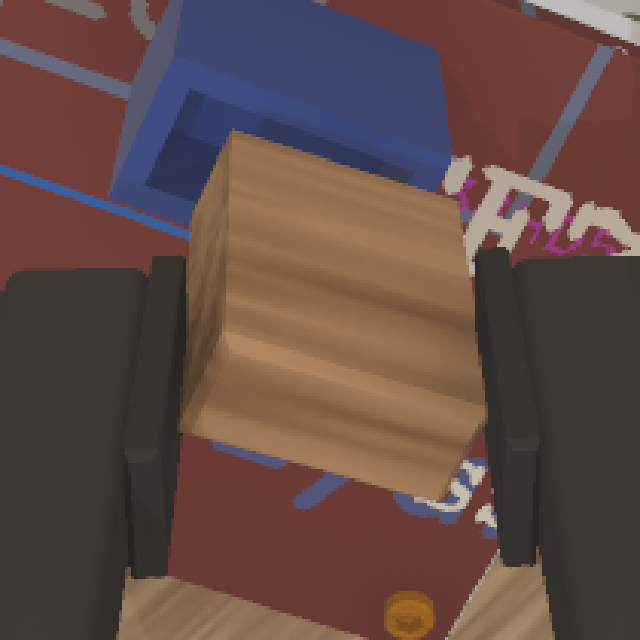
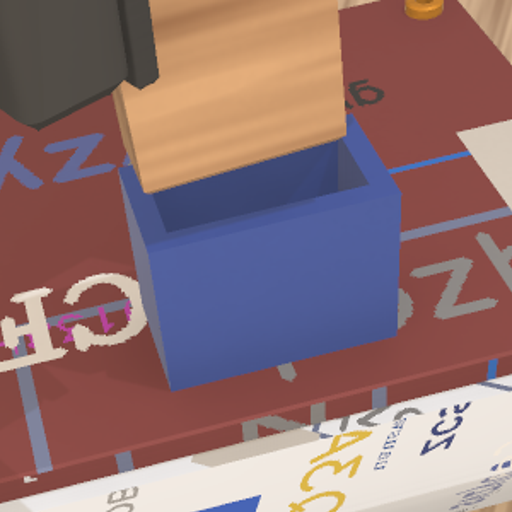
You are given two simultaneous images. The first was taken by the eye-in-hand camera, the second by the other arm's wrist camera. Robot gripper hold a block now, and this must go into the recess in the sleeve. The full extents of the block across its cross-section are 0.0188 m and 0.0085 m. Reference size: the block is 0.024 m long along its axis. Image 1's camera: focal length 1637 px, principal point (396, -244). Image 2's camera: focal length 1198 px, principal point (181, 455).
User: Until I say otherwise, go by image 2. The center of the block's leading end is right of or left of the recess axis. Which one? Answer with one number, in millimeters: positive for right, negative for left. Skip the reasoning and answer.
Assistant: -1.7

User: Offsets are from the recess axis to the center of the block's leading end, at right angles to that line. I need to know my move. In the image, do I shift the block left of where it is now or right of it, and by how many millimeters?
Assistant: Right of it, 1.7 mm

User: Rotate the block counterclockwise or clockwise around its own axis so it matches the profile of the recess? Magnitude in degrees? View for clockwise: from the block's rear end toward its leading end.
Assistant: 1° clockwise

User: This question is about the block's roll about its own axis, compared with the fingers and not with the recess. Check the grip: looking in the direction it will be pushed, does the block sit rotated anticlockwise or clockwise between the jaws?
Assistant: It sits rotated clockwise between the jaws.

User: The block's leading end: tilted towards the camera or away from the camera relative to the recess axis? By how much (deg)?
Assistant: 1° towards

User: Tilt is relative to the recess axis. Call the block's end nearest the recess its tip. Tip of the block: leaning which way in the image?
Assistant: Right

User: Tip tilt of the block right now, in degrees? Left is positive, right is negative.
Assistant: -3°

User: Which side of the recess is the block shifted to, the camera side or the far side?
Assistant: The camera side, 3.8 mm.

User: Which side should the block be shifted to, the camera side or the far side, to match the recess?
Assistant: The far side, 3.8 mm.

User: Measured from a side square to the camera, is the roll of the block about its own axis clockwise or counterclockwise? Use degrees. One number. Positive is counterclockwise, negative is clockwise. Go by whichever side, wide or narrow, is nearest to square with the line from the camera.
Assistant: 11

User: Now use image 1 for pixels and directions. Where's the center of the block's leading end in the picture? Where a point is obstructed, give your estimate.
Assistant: (324, 202)

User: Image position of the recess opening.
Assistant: (280, 178)

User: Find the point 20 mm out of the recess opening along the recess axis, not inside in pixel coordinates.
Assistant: (274, 338)

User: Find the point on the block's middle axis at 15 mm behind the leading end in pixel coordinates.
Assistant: (331, 336)

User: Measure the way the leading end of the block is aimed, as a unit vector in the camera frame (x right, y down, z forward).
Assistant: [-0.07, -0.37, 0.93]

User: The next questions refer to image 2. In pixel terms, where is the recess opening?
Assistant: (254, 180)

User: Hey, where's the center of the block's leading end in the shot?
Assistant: (233, 146)

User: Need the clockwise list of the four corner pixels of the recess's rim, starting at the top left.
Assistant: (145, 175), (337, 130), (369, 184), (166, 232)

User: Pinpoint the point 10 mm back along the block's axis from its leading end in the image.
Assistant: (218, 46)

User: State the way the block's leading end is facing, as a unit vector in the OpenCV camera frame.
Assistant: [0.16, 0.67, 0.72]

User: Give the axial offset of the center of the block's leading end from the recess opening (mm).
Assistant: 6.6

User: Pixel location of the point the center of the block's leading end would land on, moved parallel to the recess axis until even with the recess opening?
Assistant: (239, 205)

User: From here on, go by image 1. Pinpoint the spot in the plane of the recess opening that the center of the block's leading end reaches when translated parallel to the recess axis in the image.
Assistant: (324, 156)
